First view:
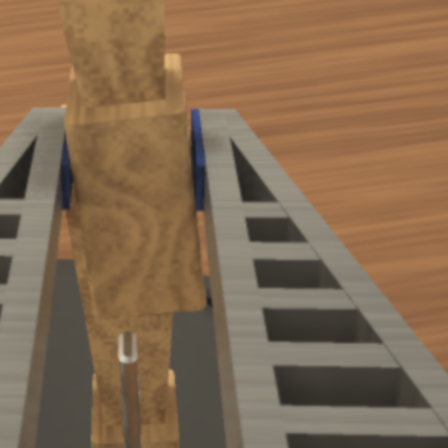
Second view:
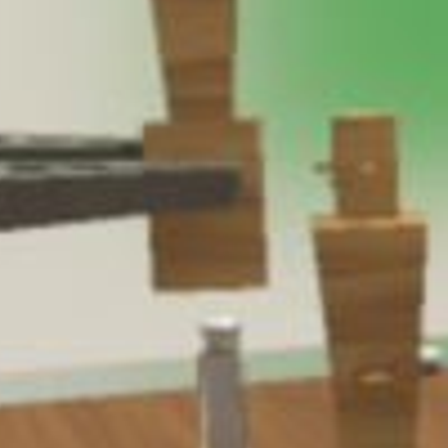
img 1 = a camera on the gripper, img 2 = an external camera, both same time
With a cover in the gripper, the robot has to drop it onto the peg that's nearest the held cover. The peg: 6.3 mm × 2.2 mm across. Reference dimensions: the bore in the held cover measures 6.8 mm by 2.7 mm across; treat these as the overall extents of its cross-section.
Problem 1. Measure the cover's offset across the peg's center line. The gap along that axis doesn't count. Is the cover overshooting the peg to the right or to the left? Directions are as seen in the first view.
right

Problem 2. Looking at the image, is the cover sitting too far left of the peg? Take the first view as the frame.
No

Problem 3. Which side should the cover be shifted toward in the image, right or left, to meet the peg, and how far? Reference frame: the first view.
Left, 3.0 mm

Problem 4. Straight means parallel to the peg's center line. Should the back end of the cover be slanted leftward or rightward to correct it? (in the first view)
It should be slanted rightward.
